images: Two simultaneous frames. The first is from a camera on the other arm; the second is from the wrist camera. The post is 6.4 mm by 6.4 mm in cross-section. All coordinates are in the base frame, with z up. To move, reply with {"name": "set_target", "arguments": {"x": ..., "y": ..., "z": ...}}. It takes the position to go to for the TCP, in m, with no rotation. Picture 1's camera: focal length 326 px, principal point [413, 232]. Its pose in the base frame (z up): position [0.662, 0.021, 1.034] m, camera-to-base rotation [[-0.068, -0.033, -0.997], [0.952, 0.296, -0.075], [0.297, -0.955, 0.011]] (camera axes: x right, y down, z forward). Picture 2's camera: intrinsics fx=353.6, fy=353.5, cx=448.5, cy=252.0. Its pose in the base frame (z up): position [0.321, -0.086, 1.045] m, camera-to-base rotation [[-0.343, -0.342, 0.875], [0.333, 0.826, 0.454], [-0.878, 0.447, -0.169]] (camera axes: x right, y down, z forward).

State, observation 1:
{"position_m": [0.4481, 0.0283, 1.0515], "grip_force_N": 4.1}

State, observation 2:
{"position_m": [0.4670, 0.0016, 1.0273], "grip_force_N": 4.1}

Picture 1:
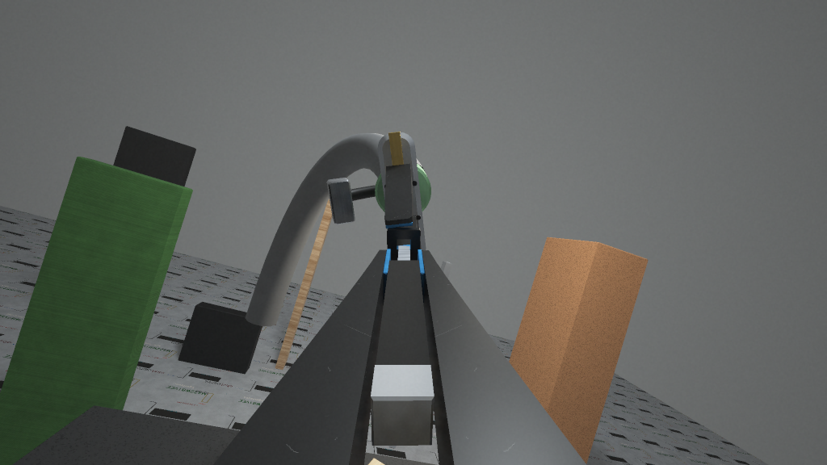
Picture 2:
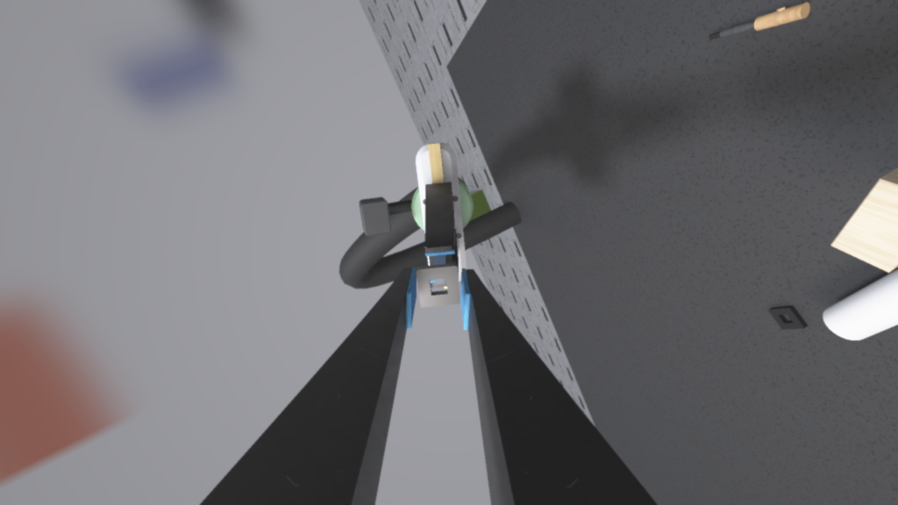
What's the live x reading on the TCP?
0.4670
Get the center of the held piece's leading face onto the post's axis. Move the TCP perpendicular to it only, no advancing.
{"name": "set_target", "arguments": {"x": 0.4668, "y": 0.0021, "z": 1.0268}}
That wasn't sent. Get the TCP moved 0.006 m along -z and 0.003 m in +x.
{"name": "set_target", "arguments": {"x": 0.4700, "y": 0.0016, "z": 1.0213}}
